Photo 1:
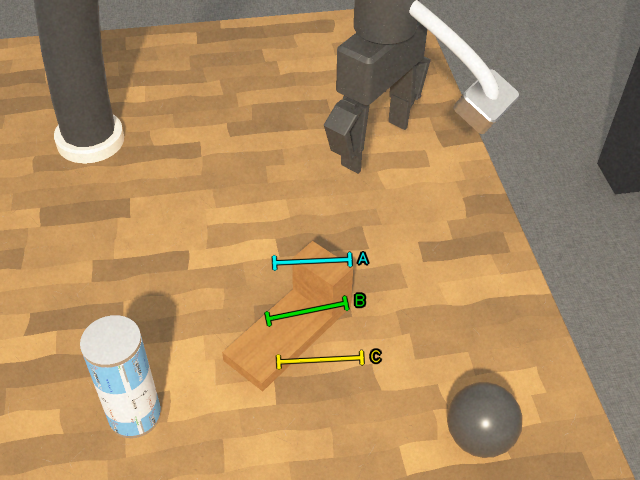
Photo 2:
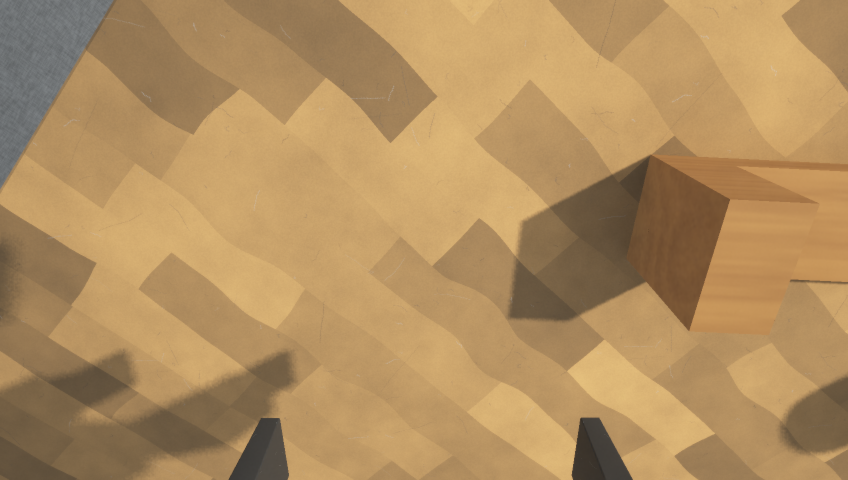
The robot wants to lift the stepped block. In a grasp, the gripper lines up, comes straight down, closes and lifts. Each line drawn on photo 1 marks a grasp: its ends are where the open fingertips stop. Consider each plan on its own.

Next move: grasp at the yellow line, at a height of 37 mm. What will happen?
The fingers miss it, and close on air.

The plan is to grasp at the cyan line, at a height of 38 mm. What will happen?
It slips out as the fingers close.

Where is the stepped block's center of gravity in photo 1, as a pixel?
(303, 307)
